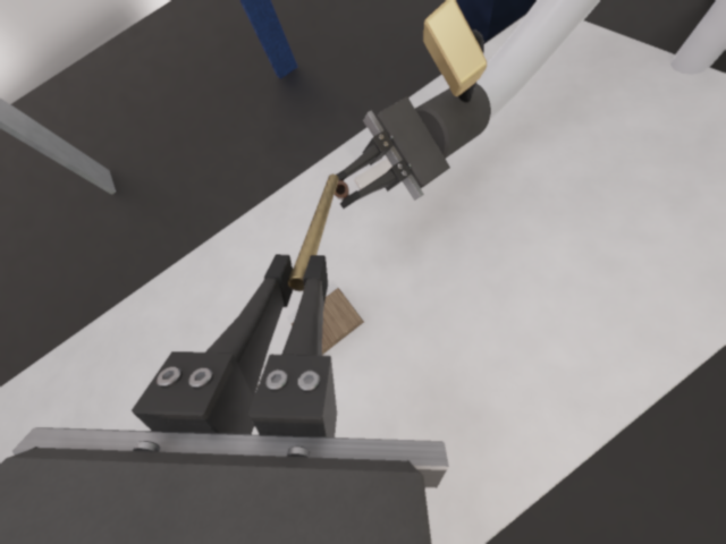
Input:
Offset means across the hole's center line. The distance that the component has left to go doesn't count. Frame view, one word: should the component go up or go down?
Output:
down

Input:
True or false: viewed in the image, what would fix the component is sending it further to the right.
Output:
True

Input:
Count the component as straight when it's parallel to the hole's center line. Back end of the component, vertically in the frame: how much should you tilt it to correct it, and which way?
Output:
28°, up

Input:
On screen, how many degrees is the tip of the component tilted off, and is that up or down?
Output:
28°, up

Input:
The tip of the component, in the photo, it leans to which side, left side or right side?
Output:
right

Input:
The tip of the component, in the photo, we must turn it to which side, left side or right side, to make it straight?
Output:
left
